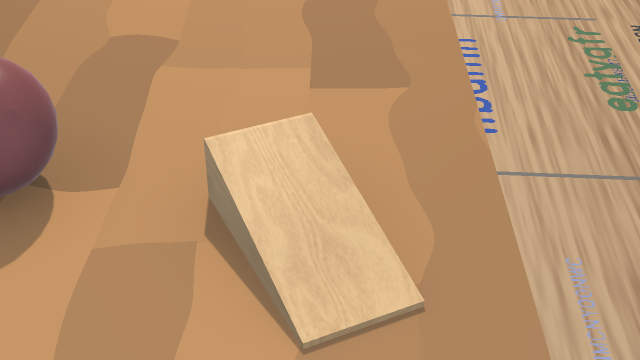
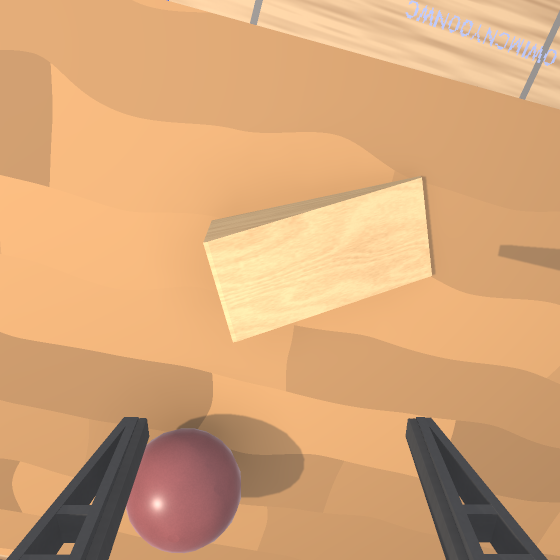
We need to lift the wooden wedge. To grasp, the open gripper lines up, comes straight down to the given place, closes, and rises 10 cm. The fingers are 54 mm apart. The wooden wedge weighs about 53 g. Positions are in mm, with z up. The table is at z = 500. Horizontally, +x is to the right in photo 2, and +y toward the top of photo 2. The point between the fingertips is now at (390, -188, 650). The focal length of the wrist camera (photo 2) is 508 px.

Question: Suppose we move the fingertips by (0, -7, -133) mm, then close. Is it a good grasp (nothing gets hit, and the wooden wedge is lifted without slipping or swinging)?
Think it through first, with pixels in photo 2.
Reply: Open fingertips: (219, 240) and (338, 240)
Their height above the table: 17 mm
Way in: a finger hits the wooden wedge at (211, 255).
Answer: No

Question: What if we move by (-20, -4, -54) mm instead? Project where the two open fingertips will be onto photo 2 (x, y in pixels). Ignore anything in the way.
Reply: (126, 317) and (301, 317)
